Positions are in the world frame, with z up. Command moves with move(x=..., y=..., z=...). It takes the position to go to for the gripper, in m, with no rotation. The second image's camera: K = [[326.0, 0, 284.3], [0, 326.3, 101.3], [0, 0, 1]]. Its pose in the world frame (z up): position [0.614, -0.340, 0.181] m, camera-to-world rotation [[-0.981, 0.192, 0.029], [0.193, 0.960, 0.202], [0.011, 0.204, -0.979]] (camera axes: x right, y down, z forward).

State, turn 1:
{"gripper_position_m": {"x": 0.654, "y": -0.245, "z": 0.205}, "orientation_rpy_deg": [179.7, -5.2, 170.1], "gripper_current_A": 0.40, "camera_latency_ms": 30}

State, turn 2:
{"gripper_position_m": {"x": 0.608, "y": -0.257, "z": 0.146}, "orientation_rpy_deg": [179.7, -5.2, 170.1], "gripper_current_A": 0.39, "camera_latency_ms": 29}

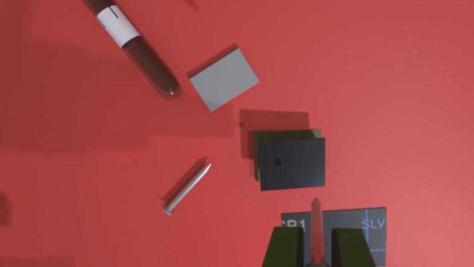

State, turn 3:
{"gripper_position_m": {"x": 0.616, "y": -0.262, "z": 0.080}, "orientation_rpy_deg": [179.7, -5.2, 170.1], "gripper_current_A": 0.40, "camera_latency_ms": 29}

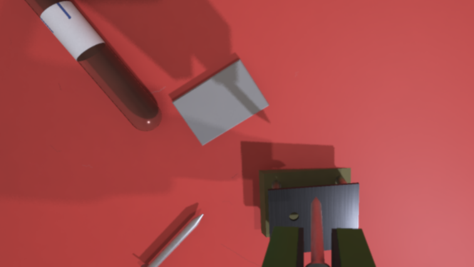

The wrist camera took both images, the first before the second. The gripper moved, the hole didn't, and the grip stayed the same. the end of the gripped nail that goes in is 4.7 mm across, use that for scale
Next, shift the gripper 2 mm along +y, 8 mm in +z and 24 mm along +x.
move(x=0.640, y=-0.260, z=0.088)
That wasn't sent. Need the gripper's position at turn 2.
{"x": 0.608, "y": -0.257, "z": 0.146}
